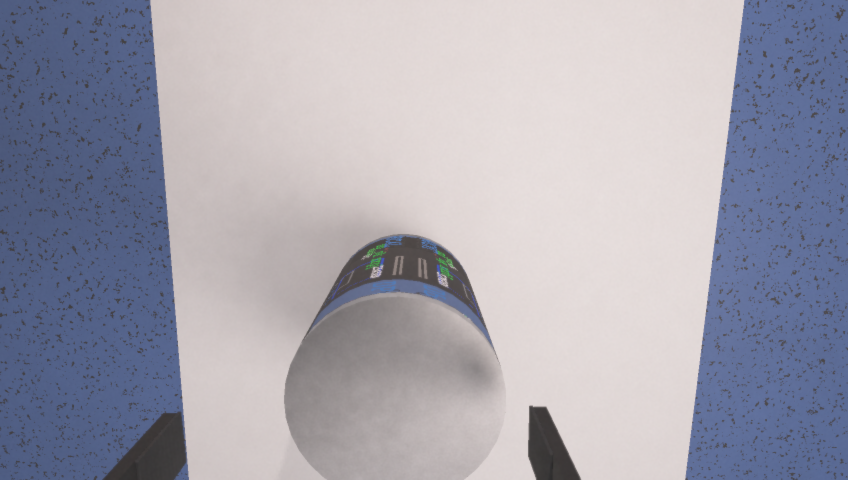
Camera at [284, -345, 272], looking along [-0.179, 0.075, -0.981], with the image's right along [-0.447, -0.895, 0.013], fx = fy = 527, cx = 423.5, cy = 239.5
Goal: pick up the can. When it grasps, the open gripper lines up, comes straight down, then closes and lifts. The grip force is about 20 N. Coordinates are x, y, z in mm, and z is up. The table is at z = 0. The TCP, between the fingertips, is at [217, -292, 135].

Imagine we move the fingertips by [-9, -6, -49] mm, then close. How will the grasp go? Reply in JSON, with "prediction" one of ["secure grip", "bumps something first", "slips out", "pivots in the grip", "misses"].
{"prediction": "secure grip"}

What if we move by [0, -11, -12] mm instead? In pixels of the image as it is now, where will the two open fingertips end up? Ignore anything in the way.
[233, 399] and [553, 393]

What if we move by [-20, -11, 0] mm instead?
[253, 477] and [590, 471]

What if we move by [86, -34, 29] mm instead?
[36, 94] and [535, 89]

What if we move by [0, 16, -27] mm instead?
[177, 411] and [468, 406]

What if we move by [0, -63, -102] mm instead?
[395, 258] and [604, 255]
